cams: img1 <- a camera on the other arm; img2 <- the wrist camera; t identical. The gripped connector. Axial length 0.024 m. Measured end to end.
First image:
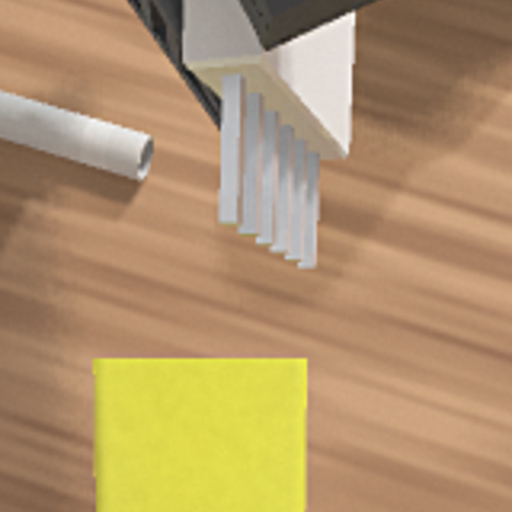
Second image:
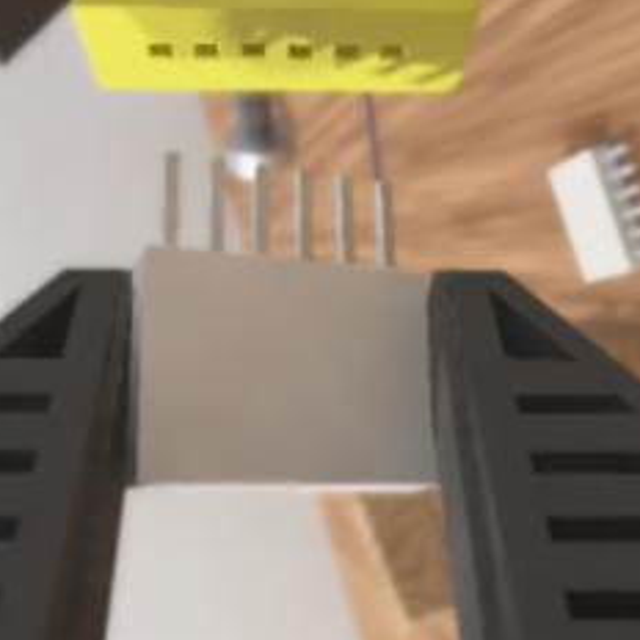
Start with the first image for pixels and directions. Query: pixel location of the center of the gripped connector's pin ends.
(273, 248)

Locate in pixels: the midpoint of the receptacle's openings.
(200, 365)

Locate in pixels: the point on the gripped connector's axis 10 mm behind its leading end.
(278, 85)

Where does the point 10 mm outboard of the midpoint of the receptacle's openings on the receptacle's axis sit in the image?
(200, 206)

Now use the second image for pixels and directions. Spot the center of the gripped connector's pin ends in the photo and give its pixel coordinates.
(282, 169)

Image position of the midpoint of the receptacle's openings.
(277, 52)

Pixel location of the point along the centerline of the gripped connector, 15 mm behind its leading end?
(284, 358)

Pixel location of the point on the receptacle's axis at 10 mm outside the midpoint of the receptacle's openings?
(276, 174)

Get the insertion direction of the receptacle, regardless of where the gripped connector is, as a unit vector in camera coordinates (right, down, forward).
[0.00, -0.95, 0.30]

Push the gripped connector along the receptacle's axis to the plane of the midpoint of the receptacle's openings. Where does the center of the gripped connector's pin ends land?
(282, 84)

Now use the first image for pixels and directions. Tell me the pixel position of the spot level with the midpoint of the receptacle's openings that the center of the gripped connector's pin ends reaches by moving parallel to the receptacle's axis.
(272, 366)

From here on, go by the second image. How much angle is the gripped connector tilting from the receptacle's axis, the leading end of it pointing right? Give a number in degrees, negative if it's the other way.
-1.0

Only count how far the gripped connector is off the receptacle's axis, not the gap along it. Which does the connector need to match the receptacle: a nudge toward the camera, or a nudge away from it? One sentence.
It needs a nudge toward the camera.

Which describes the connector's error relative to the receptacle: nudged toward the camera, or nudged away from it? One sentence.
It's nudged away from the camera.

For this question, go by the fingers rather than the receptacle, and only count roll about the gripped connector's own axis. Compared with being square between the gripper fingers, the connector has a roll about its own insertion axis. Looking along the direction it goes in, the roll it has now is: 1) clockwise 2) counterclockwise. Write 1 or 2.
1

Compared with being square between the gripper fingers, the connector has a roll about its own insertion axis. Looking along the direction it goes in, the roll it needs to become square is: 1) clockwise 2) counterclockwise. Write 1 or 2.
2

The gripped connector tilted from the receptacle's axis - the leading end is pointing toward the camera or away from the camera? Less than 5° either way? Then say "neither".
neither

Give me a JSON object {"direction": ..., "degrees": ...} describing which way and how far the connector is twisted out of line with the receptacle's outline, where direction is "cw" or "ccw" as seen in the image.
{"direction": "cw", "degrees": 20.0}

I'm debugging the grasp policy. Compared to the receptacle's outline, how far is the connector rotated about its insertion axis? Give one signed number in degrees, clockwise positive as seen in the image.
20.0°
